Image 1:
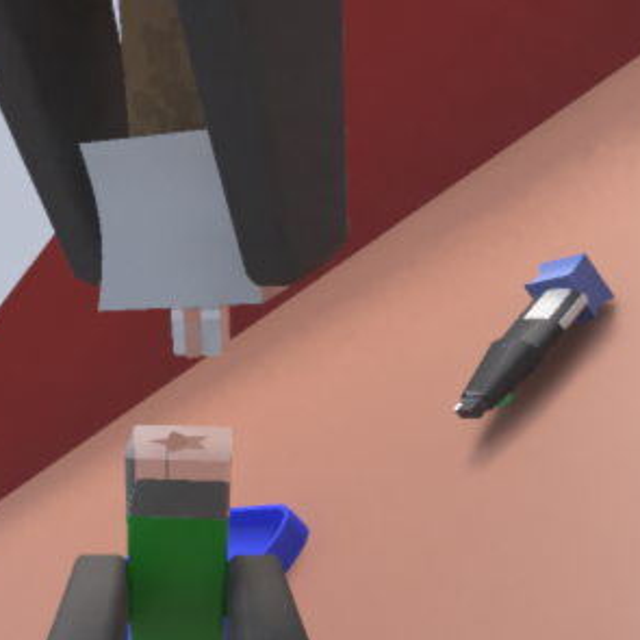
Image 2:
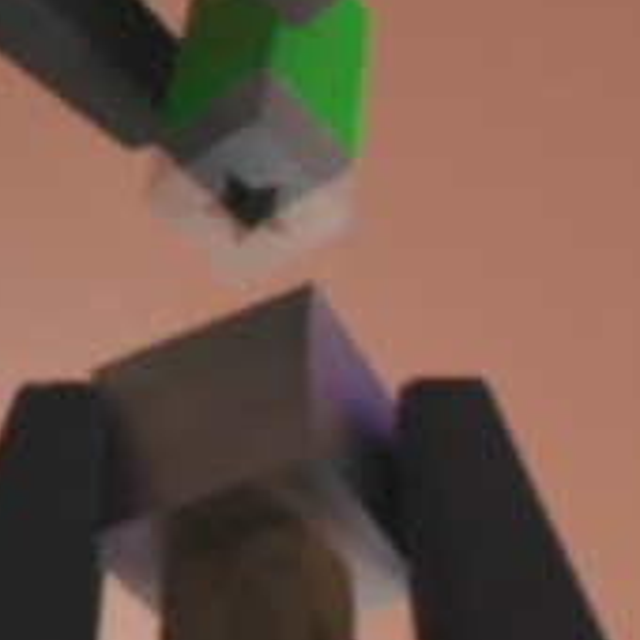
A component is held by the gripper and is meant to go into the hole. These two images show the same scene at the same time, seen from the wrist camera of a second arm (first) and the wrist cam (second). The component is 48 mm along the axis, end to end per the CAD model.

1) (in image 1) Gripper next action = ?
Tilt the component's back end 5° right and 5° to the near side, pivoting on its leading end. Roll it 12° counterclockwise, as seen from its back end. Shift the component 2.4 mm left and 4.8 mm to the near side. Then push it straight in.
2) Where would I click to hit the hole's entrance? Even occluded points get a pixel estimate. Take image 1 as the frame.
(180, 441)
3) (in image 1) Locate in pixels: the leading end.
(202, 353)
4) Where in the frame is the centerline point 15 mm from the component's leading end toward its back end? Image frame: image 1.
(194, 208)
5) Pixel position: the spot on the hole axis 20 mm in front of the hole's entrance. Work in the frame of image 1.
(182, 255)
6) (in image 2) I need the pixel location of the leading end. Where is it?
(254, 340)
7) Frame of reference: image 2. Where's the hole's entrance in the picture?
(246, 210)
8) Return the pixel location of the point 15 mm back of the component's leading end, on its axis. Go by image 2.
(256, 494)
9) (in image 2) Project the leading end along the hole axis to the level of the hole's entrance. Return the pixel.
(265, 261)
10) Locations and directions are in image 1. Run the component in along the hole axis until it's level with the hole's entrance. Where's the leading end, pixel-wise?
(201, 428)
